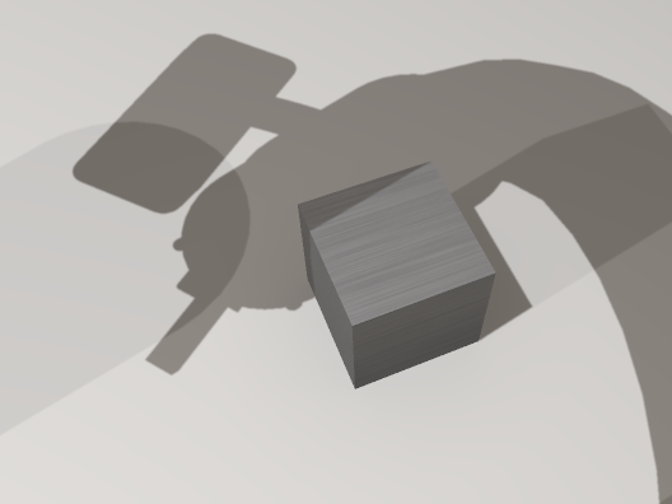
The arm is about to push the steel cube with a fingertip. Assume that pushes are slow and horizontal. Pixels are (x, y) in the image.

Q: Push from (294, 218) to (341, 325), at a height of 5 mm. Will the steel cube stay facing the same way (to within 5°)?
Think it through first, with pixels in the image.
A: In the image, it goes mostly down.
The center of mass is at (392, 276). Projected to the push's height, it's at (391, 301).
The push's line passes left of the center of mass.
Pushing down, left of the center of mass, turns it counterclockwise.
Answer: No.
